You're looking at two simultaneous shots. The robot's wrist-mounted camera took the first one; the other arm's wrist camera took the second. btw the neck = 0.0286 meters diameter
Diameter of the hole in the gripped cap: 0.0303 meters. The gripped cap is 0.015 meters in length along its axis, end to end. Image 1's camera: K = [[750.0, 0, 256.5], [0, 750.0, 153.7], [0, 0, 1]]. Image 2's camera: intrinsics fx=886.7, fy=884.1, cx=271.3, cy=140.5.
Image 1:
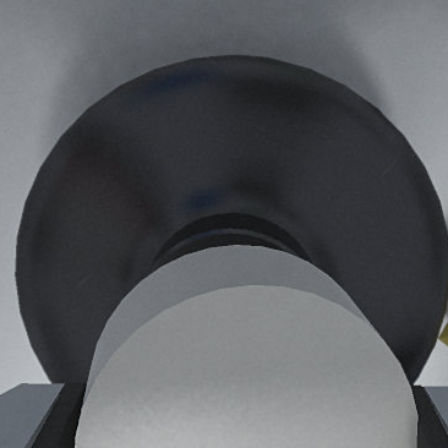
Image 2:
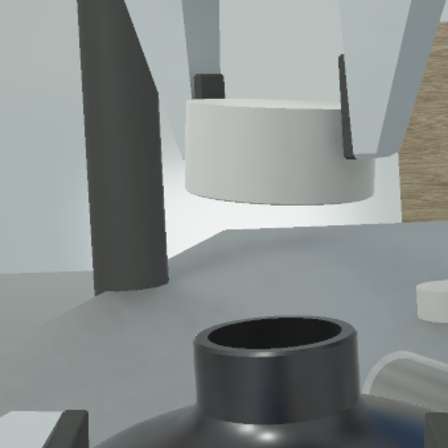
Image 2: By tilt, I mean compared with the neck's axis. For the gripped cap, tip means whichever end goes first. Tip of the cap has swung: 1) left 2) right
1

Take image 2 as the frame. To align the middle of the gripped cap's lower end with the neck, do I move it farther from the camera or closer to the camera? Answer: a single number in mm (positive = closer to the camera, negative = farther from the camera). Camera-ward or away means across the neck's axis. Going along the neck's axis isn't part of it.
+0.6

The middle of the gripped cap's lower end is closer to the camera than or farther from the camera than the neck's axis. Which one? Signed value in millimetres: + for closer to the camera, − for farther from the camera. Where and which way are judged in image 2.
-0.6

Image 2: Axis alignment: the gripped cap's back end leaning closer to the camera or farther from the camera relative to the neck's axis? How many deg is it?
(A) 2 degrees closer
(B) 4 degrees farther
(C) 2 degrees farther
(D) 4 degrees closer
D

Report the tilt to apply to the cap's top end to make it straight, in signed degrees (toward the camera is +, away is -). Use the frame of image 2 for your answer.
-4°
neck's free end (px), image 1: (230, 324)
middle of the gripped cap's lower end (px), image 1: (235, 384)
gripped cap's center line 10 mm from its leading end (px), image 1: (245, 426)
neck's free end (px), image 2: (274, 332)
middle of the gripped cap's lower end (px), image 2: (279, 190)
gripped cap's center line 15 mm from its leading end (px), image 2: (281, 105)
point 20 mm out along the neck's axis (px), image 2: (267, 217)
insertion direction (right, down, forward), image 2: [0.06, 1.00, 0.01]
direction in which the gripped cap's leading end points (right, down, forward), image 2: [-0.03, 1.00, 0.09]
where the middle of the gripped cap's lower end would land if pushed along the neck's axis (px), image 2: (287, 330)
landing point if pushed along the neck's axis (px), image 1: (238, 311)

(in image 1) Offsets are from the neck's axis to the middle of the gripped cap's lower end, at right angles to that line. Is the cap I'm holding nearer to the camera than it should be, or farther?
It's nearer than it should be.
